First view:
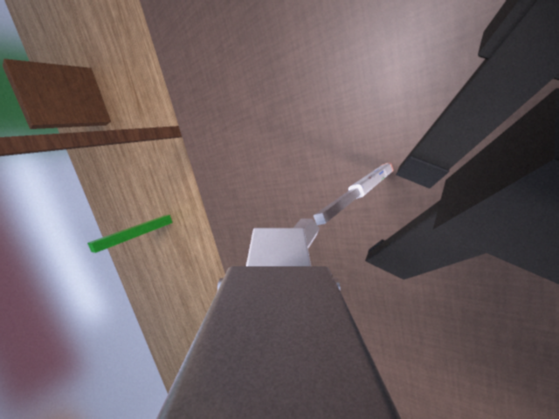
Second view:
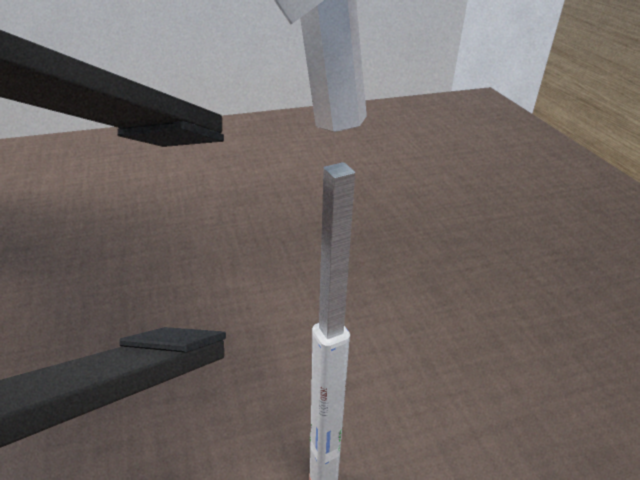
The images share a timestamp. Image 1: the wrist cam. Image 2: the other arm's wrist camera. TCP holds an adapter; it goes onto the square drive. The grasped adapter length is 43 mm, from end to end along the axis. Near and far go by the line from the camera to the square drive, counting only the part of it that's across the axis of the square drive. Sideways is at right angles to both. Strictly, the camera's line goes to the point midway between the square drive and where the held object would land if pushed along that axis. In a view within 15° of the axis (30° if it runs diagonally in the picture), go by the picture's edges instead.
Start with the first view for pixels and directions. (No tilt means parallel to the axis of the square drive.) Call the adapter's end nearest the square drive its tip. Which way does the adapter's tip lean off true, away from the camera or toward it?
Away
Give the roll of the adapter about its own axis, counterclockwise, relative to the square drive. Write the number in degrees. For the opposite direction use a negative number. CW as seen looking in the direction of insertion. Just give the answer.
-16
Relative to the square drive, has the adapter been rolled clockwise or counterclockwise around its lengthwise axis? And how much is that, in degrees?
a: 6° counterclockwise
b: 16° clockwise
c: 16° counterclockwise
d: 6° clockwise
b
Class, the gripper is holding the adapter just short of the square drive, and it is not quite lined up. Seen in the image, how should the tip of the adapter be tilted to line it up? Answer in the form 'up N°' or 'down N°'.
down 10°
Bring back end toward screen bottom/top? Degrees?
Toward screen top, 10°
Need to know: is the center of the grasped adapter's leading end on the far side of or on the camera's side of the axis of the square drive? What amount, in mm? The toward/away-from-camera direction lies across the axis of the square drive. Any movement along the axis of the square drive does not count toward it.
camera's side, 0.2 mm
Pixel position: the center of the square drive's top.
(319, 219)
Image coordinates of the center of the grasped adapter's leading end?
(308, 227)
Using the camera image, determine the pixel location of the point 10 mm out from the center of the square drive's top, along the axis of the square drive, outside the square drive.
(311, 225)
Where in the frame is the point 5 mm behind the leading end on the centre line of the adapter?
(305, 232)
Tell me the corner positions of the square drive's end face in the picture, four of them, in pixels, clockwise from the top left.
(313, 215), (322, 213), (326, 223), (317, 225)
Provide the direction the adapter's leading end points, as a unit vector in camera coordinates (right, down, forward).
[0.45, -0.41, 0.79]
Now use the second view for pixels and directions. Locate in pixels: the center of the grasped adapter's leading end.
(341, 122)
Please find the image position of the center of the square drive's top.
(339, 169)
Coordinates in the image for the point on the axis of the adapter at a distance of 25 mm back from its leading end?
(328, 13)
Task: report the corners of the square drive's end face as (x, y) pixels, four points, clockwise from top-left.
(322, 167), (343, 162), (355, 172), (334, 178)
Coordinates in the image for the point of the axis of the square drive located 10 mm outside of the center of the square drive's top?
(341, 134)
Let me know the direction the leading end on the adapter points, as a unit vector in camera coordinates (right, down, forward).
[0.13, 0.84, 0.53]
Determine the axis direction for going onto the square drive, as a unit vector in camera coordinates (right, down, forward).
[-0.02, 0.80, 0.60]
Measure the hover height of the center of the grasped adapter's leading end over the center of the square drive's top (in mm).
13.3 mm
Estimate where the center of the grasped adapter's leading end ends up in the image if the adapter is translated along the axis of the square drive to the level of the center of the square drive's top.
(339, 170)
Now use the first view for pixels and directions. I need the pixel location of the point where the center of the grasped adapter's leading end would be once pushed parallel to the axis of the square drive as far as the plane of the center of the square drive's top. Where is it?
(319, 219)
